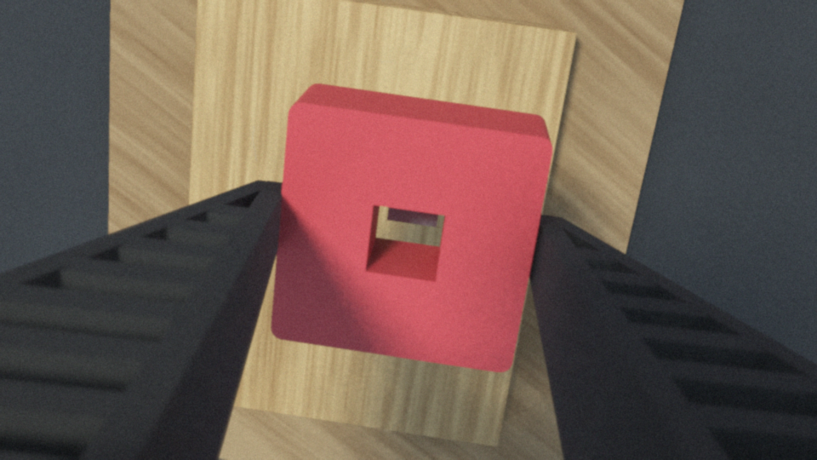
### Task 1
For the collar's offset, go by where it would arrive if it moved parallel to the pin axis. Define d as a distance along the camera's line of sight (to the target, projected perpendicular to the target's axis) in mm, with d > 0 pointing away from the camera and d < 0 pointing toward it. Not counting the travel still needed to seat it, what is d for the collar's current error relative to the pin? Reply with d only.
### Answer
-0.7
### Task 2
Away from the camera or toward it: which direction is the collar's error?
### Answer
Toward the camera.
